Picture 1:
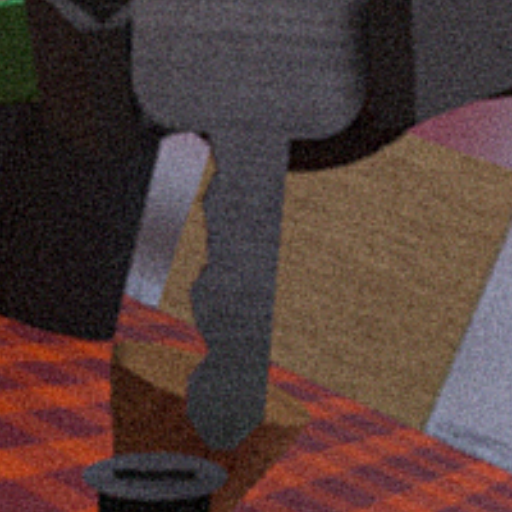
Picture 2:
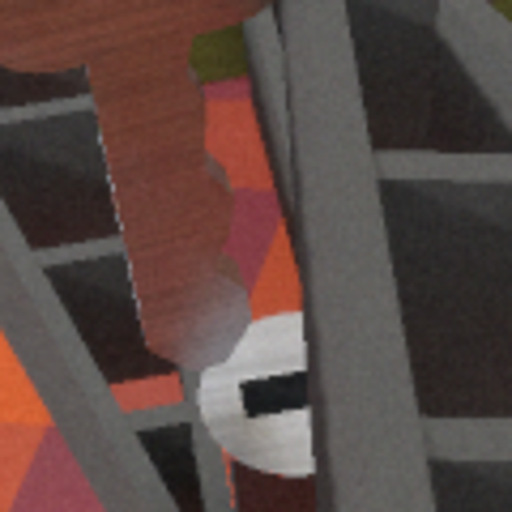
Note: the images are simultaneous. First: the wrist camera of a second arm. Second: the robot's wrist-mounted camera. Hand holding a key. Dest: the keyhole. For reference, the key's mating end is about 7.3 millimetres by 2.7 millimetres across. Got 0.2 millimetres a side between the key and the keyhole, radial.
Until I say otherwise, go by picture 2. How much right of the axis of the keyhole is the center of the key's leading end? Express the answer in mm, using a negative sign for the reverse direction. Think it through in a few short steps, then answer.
Tip at (205, 351), keyhole at (299, 390)
Gap along the axis ≈ 3.5 mm
Pushed straight in, it lands at (210, 389)
Its miss has a component of 88.8 px left
Scale that way ≈ 15.19 px/mm
Offset = 88.8 / 15.19 = 5.8 mm
Answer: -5.8
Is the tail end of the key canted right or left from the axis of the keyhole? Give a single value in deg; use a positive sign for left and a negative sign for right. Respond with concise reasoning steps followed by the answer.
Tip at (205, 351)
20 mm back along its center line: (158, 117)
If it were straight, that would be at (173, 111)
The difference has a component of 15.2 px left
At about 16.48 px/mm, that's 15.2 / 16.48 = 0.9 mm
Its tail end leans asin(0.9 / 20) = 3° that way, so its tip points right
Answer: 3
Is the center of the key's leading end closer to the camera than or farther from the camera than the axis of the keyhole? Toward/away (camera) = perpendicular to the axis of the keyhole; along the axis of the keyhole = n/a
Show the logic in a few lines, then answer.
Picture 2: tip at (205, 351), keyhole at (299, 390)
Picture 1: tip at (219, 444), keyhole at (155, 475)
Let g be the gap along the axis, d the offset away from picture 2's camera, and s the offset to the right in picture 2
s ≈ -5.8 mm
In picture 2 it looks 2.9 mm out along the axis: 0.67 g + 0.74 d + 0.02 s = 2.9
In picture 1 it looks 2.8 mm out along the axis: 0.95 g - 0.32 d + 0.03 s = 2.8
Solving: g = 3.5 mm, d = 1.0 mm
Answer: Farther
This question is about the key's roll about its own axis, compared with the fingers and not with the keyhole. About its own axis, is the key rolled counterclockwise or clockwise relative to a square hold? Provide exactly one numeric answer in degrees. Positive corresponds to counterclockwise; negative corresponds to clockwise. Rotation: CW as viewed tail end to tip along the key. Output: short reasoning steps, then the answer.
Across its tip, its midline runs from (189, 356) to (221, 346)
Square in the fingers, that would run from (188, 353) to (221, 349)
So it's rolled about 13° counterclockwise
Answer: 13
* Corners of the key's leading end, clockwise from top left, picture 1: (205, 439), (229, 440), (233, 449), (208, 448)
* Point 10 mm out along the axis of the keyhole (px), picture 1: (156, 368)
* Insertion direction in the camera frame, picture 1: [-0.02, 0.95, 0.31]
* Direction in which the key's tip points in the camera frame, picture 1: [-0.06, 0.95, 0.30]
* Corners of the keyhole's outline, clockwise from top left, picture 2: (238, 382), (352, 362), (362, 398), (246, 419)
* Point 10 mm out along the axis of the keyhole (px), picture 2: (287, 277)
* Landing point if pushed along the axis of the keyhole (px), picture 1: (218, 481)
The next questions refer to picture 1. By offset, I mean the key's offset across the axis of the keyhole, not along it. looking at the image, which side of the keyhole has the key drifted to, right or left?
right
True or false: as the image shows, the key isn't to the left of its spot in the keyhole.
True
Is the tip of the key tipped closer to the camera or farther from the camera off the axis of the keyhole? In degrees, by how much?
1° closer
